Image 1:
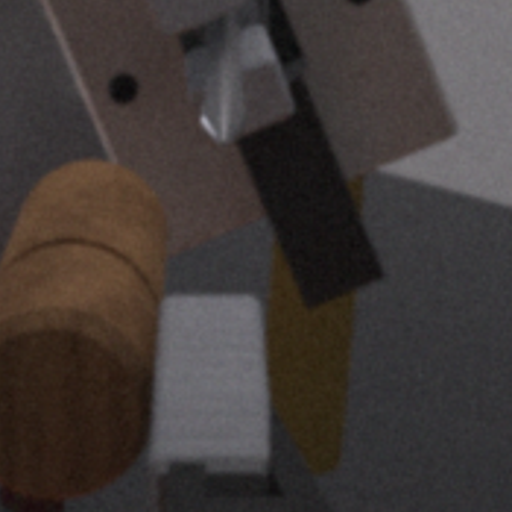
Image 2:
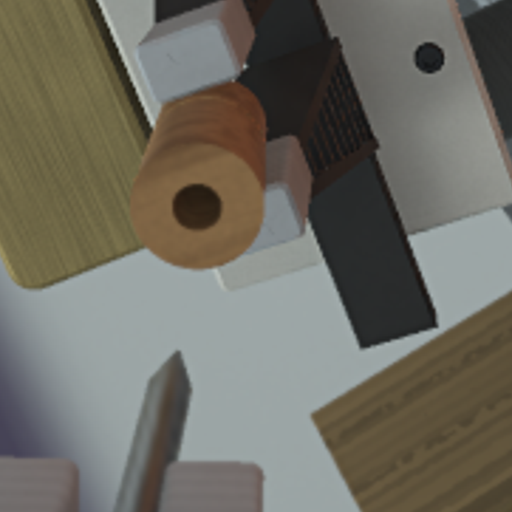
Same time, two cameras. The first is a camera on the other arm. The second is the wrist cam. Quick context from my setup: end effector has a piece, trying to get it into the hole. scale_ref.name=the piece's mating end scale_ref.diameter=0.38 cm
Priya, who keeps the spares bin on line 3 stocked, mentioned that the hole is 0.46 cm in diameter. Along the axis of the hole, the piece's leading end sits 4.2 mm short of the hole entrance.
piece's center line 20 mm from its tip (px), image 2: (142, 505)
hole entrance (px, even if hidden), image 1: (92, 233)
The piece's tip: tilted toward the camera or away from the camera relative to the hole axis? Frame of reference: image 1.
away
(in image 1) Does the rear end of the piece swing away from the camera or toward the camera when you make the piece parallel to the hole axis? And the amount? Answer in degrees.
away, 3°
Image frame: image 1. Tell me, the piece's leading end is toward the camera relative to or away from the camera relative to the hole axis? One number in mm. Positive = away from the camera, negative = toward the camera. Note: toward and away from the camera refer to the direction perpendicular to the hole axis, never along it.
-6.9
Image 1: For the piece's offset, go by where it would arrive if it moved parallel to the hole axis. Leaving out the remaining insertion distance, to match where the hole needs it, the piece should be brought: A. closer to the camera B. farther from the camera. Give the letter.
B
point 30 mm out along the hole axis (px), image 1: (120, 110)
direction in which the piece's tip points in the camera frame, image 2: [0.03, -0.25, 0.97]
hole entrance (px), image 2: (197, 207)
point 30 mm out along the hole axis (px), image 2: (163, 387)
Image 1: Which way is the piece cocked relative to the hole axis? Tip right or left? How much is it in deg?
left, 1°
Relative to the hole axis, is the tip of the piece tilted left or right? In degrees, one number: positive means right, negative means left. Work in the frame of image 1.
-1
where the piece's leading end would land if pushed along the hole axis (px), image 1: (224, 163)
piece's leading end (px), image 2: (178, 352)
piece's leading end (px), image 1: (223, 144)
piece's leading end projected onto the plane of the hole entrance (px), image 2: (182, 329)
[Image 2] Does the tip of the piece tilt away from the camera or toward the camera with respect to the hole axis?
toward
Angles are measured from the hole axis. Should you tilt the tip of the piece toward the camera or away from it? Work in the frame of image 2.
away
